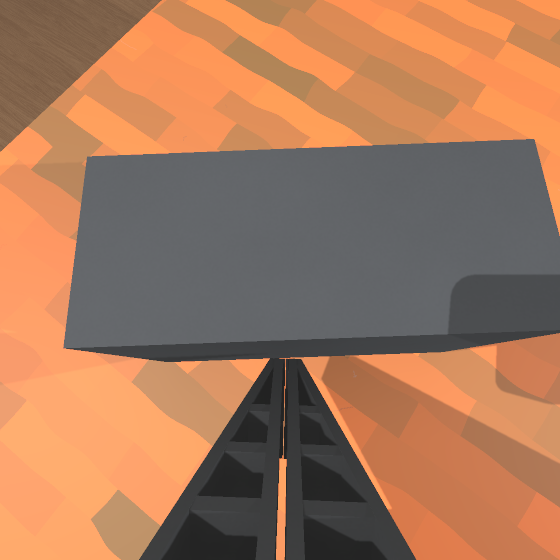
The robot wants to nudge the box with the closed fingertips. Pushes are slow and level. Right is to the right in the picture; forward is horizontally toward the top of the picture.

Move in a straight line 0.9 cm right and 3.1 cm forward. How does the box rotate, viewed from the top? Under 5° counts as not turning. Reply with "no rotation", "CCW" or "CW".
no rotation
